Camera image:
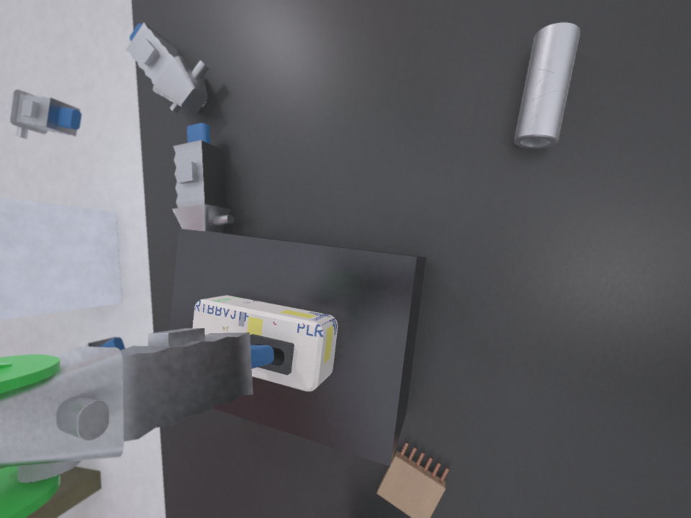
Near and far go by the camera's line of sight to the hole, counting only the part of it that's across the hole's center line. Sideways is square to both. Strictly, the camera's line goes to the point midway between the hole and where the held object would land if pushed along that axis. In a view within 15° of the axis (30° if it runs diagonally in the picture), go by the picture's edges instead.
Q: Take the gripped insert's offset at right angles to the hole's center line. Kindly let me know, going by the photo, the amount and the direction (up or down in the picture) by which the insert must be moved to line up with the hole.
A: Down, 1.8 mm
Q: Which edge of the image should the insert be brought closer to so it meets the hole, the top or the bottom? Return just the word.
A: bottom
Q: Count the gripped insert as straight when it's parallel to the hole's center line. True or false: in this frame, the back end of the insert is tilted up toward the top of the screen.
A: True
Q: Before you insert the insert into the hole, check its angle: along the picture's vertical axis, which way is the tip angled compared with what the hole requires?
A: Down
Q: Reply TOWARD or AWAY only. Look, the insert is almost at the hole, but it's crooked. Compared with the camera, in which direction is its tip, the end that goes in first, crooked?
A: TOWARD
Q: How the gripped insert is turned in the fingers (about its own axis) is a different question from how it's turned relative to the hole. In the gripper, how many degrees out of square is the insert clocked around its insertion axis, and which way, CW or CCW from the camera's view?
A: 7.6° CCW
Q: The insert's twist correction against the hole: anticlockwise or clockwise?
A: The twist correction is clockwise.
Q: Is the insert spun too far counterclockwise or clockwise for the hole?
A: Counterclockwise
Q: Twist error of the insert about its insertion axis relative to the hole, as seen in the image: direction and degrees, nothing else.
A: counterclockwise 14.3°
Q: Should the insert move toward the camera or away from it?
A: away
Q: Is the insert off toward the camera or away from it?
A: toward
